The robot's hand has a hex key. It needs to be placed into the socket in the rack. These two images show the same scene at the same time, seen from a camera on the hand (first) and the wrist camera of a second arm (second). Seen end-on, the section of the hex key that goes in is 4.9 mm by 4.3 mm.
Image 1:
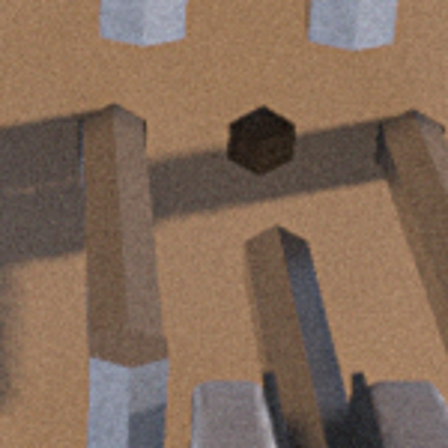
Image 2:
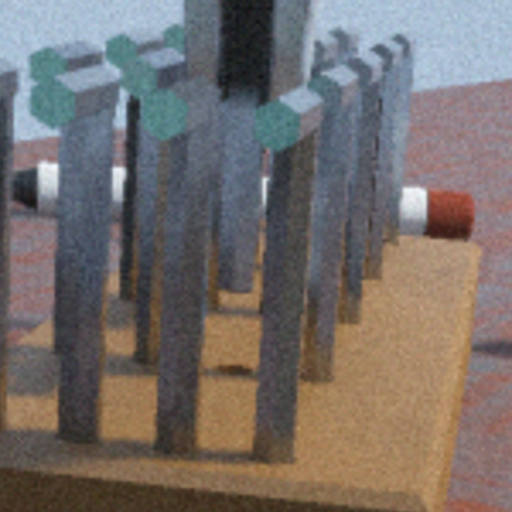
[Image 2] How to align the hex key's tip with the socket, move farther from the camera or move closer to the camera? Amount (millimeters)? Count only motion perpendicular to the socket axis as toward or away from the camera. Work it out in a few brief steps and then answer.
Image 2: tip at (235, 290), socket at (233, 369)
Image 1: tip at (275, 256), socket at (261, 141)
Let g be the gap along the axis, d the offset away from image 2's camera, and s the offset to the right in image 2
s ≈ -0.4 mm
In image 2 it looks 9.7 mm out along the axis: 0.97 g + 0.25 d = 9.7
In image 1 it looks 7.7 mm out along the axis: 0.38 g - 0.92 d + 0.1 s = 7.7
Solving: g = 11.0 mm, d = -3.9 mm
So: 3.9 mm farther
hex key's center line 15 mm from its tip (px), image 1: (296, 358)
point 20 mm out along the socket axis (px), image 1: (288, 261)
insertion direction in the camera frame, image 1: [-0.01, -0.44, 0.90]
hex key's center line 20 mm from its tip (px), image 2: (245, 127)
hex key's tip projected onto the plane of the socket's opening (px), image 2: (229, 376)
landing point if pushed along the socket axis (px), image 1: (261, 191)
